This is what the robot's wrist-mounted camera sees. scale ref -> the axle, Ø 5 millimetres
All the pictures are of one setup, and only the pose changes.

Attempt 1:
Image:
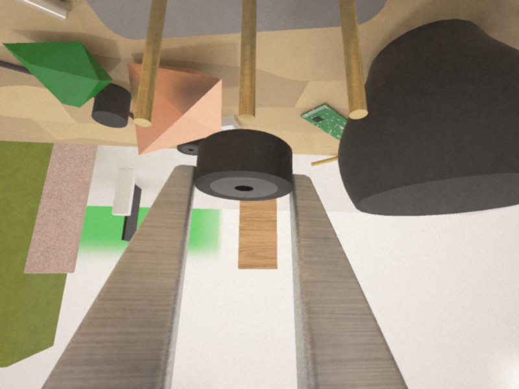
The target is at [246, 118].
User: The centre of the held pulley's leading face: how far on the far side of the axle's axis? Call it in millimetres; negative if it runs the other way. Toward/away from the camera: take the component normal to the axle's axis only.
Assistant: 1
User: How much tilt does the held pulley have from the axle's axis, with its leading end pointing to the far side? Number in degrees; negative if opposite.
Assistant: 1

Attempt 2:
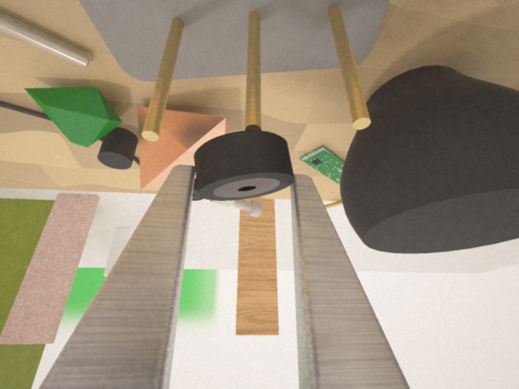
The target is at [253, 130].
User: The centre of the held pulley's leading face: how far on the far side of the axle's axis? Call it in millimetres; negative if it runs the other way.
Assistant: 0
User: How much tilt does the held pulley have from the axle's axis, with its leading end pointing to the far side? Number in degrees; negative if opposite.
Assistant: -14

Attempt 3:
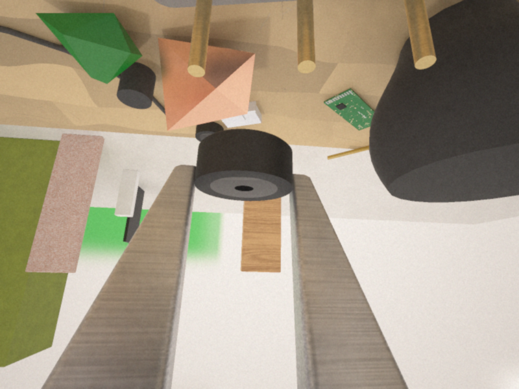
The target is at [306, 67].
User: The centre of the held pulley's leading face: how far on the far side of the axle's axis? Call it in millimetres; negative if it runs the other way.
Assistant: 8
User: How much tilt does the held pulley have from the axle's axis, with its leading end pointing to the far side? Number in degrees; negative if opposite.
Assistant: 0

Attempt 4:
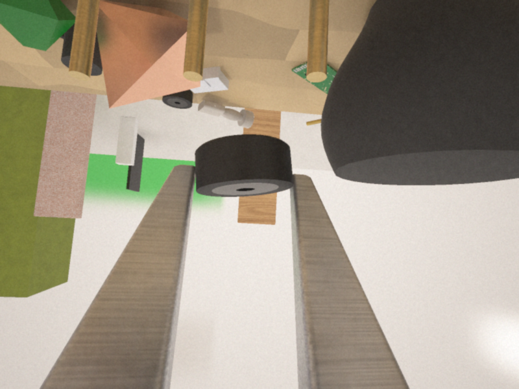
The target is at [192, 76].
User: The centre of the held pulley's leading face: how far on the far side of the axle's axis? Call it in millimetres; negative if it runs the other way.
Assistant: 5
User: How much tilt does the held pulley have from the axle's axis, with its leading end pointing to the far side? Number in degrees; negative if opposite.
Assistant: 5

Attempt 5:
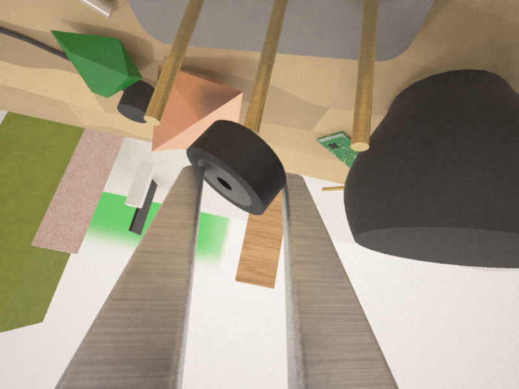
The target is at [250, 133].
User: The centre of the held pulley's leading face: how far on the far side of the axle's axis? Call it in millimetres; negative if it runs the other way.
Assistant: -1
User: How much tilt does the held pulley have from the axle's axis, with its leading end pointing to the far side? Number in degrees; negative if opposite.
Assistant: 1

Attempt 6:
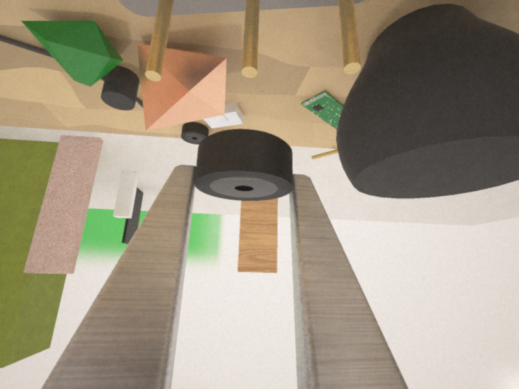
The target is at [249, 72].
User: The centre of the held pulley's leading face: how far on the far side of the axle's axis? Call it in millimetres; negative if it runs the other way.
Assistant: 0
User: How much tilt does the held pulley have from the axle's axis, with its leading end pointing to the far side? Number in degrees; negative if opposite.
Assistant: 0

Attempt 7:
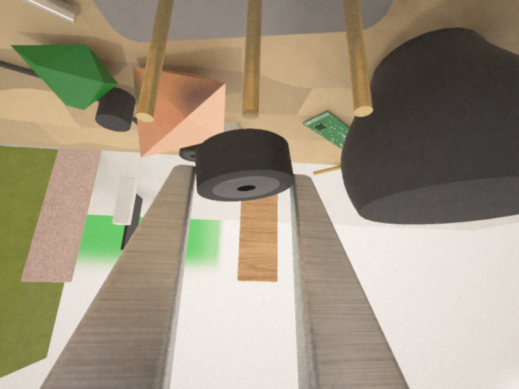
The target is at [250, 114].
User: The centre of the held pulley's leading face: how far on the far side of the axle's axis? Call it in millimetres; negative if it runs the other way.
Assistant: 3
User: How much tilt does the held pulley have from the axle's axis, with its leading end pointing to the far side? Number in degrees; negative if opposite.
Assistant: -1

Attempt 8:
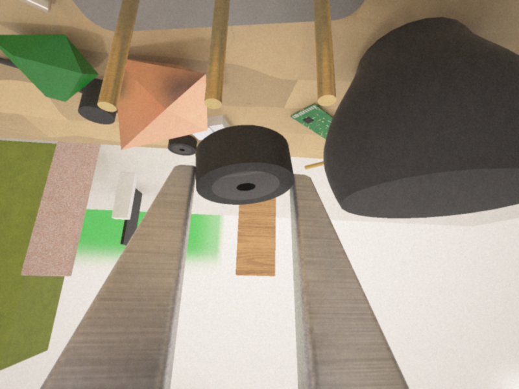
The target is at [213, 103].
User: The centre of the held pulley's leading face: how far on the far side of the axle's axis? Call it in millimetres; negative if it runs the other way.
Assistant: 4
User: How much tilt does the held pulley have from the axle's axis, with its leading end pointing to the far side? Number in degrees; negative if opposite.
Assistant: 7
